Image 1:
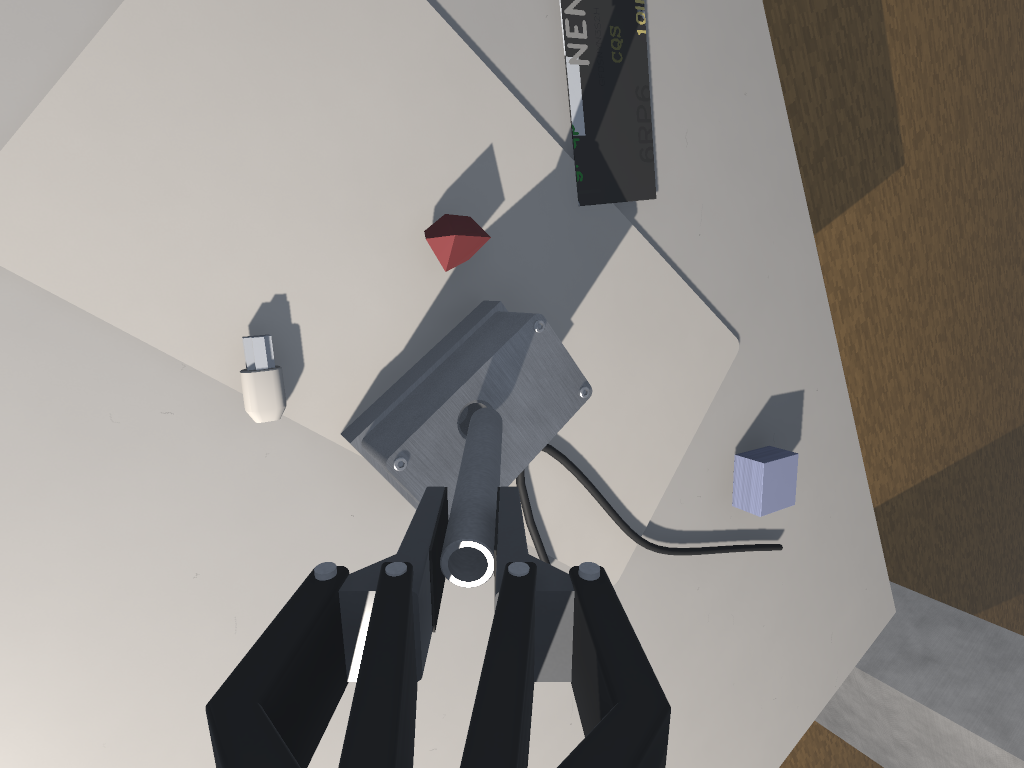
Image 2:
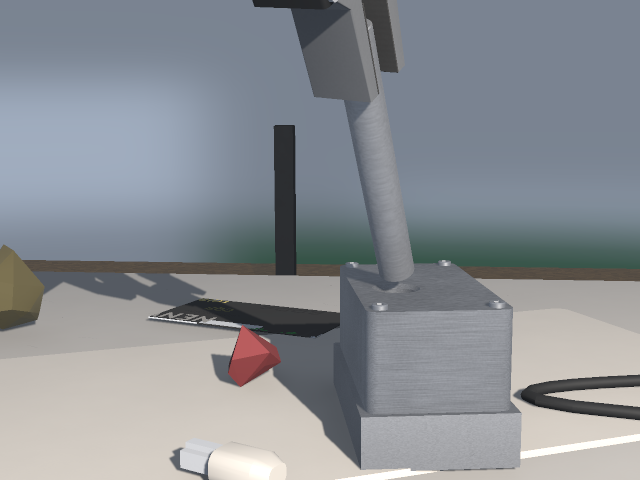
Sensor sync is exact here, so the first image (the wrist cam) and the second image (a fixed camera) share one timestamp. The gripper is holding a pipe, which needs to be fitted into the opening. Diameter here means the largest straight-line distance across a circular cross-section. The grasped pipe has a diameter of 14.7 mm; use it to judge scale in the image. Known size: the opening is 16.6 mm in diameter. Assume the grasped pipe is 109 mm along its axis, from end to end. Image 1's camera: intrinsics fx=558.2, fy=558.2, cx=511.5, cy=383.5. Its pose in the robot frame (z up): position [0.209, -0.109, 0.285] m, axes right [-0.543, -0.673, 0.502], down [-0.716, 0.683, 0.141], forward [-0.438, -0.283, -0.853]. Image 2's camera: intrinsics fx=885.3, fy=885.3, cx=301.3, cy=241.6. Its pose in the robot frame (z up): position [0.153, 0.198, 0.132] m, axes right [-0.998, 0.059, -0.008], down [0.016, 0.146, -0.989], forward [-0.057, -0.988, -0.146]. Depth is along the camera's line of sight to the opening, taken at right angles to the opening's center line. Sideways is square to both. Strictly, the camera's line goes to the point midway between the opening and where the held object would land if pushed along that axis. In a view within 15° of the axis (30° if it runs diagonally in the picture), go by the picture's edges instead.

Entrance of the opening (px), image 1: (476, 421)
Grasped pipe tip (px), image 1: (486, 423)
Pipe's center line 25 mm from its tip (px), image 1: (483, 443)
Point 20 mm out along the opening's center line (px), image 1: (497, 430)
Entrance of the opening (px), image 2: (396, 288)
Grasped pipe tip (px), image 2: (396, 270)
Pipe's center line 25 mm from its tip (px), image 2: (387, 222)
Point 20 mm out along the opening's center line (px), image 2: (396, 240)
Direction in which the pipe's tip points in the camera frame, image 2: [0.21, 0.78, 0.59]
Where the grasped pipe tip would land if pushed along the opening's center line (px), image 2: (396, 287)
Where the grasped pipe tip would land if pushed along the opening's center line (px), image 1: (479, 419)
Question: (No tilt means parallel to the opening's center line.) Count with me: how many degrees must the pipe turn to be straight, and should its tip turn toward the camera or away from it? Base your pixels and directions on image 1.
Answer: 24 degrees, toward the camera.
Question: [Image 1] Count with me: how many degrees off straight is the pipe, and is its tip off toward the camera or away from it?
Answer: 24 degrees, away from the camera.
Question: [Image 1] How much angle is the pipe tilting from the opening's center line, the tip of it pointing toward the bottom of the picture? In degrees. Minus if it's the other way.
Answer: -19
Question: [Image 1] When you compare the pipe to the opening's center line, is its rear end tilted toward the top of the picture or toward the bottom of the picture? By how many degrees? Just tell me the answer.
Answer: 19° down
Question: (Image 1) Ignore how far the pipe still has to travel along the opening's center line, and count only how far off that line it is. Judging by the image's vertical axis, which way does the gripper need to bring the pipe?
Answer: Down
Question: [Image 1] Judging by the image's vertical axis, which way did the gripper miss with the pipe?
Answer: Up
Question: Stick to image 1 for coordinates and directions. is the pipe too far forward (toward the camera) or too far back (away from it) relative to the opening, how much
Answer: too far back, 1 mm
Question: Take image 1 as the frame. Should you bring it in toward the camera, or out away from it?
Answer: In toward the camera
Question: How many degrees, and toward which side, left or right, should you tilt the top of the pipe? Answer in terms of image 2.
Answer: 9 degrees, right
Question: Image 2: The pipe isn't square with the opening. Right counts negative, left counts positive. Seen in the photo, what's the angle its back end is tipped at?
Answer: 9°
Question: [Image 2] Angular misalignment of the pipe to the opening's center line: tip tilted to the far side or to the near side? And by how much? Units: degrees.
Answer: 30° to the far side
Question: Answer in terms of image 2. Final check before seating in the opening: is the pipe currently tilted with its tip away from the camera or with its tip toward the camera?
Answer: It is tilted with its tip 30° away from the camera.
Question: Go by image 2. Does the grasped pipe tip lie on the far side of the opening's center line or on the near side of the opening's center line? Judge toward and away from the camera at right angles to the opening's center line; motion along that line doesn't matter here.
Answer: Far side
